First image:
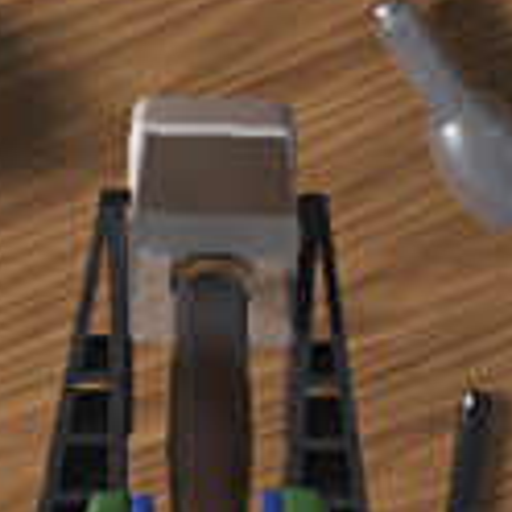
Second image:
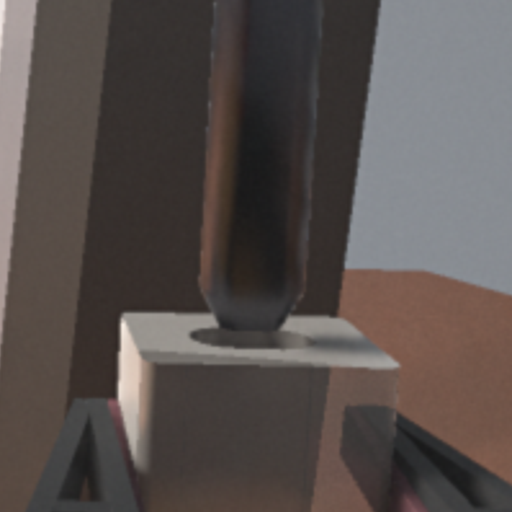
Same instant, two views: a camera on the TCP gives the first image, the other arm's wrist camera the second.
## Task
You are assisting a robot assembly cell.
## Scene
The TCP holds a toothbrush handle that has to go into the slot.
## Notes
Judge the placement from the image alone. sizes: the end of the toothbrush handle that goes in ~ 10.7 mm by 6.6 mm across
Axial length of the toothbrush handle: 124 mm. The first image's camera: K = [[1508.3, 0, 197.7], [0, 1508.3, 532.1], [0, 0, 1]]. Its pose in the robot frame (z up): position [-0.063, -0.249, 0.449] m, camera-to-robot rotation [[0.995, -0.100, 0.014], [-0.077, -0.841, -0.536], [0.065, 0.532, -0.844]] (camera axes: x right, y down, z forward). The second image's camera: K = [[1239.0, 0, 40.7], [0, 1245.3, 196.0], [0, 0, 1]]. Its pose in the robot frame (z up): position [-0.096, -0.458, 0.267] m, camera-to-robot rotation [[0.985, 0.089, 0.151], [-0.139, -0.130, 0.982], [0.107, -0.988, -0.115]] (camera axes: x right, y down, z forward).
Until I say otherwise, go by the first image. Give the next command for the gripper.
It's lined up and straight, so guide it straight in.
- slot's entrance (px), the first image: (212, 281)
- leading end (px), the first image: (210, 285)
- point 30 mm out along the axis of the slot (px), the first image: (212, 373)
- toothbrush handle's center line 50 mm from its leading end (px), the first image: (209, 454)
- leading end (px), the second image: (249, 326)
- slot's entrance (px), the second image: (251, 338)
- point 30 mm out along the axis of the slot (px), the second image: (268, 42)
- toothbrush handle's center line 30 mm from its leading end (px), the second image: (266, 29)
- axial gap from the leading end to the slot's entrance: 1 mm
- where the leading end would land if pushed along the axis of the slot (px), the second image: (248, 338)
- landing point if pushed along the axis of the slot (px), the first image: (210, 282)
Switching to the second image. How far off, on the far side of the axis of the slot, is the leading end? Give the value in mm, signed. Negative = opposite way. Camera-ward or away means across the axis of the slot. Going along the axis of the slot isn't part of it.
0
